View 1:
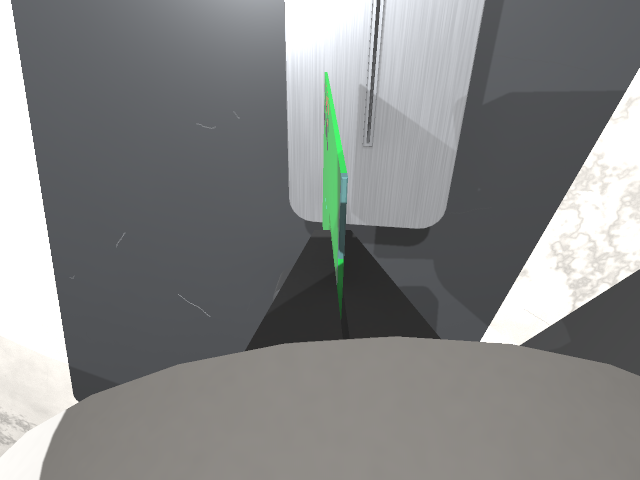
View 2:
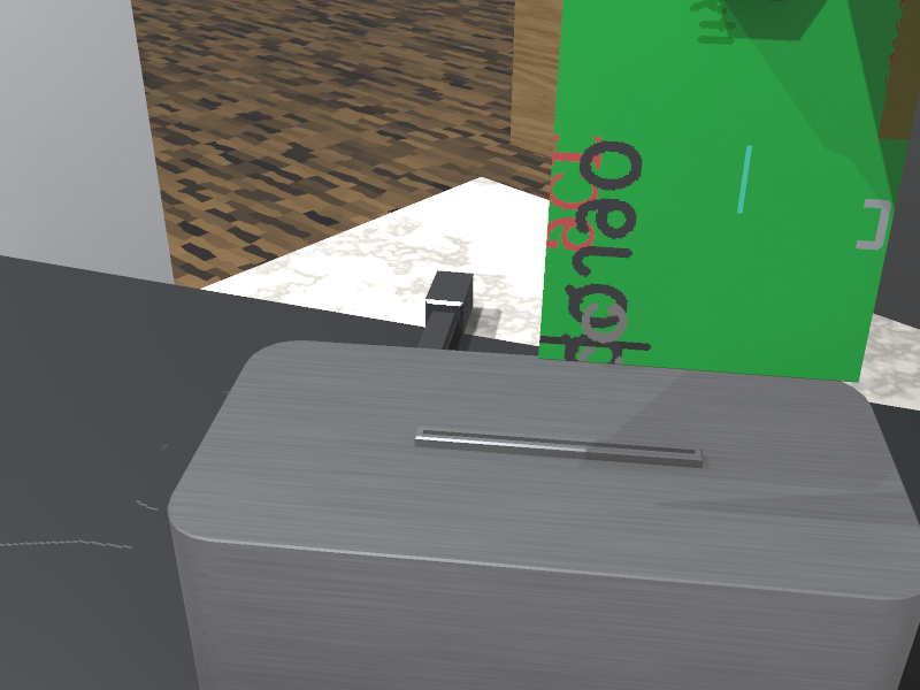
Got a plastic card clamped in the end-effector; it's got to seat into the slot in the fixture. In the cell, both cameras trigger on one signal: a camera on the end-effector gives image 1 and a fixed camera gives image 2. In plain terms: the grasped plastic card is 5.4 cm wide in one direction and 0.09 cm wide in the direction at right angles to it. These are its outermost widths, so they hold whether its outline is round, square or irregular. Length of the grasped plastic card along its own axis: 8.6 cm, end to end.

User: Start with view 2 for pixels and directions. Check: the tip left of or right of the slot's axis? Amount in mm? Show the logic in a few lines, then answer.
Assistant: Tip at [695, 369], slot at [557, 441]
Gap along the axis ≈ 28.3 mm
Pushed straight in, it lands at [676, 498]
Its miss has a component of 124.6 px right
Scale that way ≈ 5.25 px/mm
Offset = 124.6 / 5.25 = 23.7 mm
So: right, 23.7 mm
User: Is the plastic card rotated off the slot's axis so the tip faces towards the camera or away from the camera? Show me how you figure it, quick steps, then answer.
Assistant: If it were straight, the plastic card would be seen about 59° from end-on
It's seen about 66° from end-on
Its back end leans 66 - 59 = 7° away from the camera, so its tip points towards the camera
So: towards
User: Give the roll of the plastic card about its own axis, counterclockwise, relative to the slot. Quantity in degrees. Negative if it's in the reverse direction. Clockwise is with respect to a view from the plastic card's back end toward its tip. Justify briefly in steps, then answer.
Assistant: Across its tip, its midline runs from [546, 358] to [849, 381]
Matched to the slot, that would run from [546, 358] to [849, 381]
So it's rolled about 0°
So: 0
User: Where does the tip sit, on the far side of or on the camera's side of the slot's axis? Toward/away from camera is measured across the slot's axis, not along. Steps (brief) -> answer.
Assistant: Tip at [695, 369], slot at [557, 441]
Gap along the axis ≈ 28.3 mm
Pushed straight in, it lands at [676, 498]
Its miss has a component of 42.0 px towards the camera
Scale that way ≈ 3.16 px/mm
Offset = 42.0 / 3.16 = 13.3 mm
So: camera's side
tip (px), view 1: [324, 153]
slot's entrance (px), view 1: [373, 73]
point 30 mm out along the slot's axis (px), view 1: [373, 88]
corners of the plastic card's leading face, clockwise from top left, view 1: [324, 76], [327, 76], [324, 217], [322, 217]
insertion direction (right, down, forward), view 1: [0.13, -0.49, 0.86]
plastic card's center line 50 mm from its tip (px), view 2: [737, 71]
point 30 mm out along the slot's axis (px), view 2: [566, 310]
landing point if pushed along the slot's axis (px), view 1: [331, 131]
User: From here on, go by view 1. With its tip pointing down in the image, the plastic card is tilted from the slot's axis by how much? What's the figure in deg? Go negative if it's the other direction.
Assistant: -1
